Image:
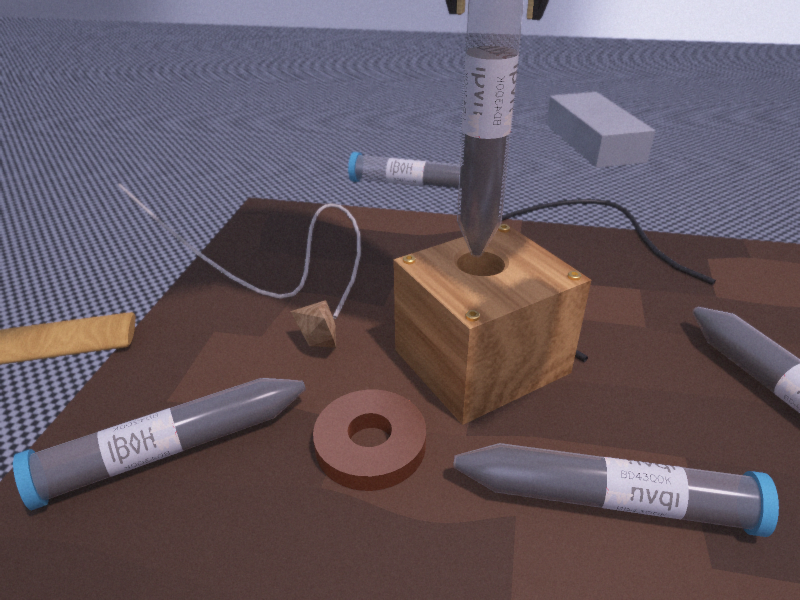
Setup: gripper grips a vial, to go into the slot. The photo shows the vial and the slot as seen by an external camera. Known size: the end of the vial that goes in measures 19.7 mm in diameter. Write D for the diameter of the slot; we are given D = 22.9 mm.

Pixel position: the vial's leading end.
(476, 254)

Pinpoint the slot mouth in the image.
(481, 260)

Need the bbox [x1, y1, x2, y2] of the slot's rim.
[457, 248, 505, 273]

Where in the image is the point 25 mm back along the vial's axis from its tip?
(480, 205)

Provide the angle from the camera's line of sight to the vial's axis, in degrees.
58

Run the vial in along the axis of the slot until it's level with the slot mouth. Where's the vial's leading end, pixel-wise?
(475, 268)

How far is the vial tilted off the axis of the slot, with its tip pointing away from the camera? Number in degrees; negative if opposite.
0

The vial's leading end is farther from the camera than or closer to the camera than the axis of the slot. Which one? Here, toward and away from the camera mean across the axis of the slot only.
closer

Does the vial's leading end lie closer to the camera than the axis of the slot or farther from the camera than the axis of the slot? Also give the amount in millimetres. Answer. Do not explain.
7.1 mm closer
